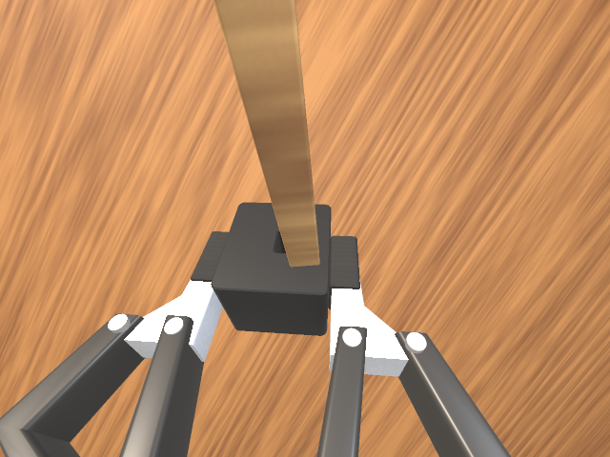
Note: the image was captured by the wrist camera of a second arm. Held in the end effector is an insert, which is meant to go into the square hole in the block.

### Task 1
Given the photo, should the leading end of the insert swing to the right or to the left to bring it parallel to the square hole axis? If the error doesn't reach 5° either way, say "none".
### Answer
none
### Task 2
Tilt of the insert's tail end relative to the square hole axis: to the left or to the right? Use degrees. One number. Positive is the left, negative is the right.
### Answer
+3
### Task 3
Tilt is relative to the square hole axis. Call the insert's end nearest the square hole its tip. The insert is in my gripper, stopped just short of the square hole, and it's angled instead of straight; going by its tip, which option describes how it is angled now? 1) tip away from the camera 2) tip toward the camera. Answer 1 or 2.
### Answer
1
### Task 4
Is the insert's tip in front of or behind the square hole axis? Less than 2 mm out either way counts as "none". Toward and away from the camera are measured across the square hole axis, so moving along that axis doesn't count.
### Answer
in front
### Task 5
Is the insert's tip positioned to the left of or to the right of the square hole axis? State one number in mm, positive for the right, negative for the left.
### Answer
+4
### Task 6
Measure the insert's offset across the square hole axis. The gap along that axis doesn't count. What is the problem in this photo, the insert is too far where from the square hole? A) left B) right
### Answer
B
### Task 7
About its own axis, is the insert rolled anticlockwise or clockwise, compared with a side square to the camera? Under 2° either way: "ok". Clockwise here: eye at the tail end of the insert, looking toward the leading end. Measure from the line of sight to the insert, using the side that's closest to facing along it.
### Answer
clockwise
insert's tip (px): (304, 252)
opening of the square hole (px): (291, 240)
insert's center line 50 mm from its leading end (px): (269, 60)
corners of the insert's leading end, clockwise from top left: (289, 241), (318, 239), (320, 264), (289, 267)
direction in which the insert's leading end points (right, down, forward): [0.08, 0.57, 0.82]
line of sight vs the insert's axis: 31°
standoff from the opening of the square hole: 5 mm
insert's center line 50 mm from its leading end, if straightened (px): (289, 42)
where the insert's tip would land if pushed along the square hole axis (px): (305, 262)
